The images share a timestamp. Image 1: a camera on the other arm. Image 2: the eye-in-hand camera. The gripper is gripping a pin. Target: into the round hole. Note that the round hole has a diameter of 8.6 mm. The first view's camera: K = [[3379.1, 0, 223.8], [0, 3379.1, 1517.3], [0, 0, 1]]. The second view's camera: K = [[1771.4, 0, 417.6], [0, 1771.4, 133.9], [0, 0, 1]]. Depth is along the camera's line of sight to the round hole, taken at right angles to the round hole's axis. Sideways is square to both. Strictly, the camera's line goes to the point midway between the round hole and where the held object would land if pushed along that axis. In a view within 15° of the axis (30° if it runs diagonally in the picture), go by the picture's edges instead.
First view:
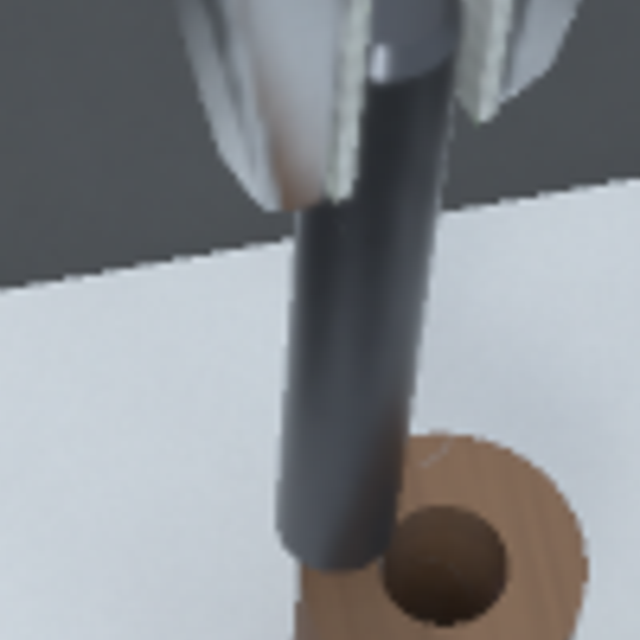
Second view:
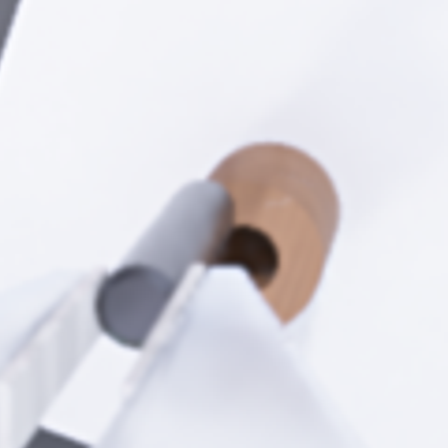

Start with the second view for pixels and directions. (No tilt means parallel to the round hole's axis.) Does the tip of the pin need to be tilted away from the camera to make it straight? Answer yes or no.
no
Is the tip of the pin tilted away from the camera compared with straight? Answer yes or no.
yes
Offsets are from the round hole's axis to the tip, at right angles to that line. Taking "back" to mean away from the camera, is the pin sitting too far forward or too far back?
too far forward
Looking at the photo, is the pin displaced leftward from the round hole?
Yes
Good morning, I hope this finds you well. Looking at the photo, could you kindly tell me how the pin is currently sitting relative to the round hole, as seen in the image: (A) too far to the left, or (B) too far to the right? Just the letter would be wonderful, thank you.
A
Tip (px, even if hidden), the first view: (334, 527)
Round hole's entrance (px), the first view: (443, 565)
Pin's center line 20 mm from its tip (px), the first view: (353, 344)
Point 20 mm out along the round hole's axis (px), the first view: (471, 407)
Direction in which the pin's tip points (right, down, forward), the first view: [-0.02, 0.26, 0.96]
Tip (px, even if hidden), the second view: (202, 211)
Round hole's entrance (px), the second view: (244, 259)
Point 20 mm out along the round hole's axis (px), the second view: (218, 308)
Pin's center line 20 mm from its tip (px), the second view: (180, 245)
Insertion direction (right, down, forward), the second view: [0.04, -0.19, 0.98]
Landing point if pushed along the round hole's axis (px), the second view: (203, 210)
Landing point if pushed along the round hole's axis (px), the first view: (334, 530)
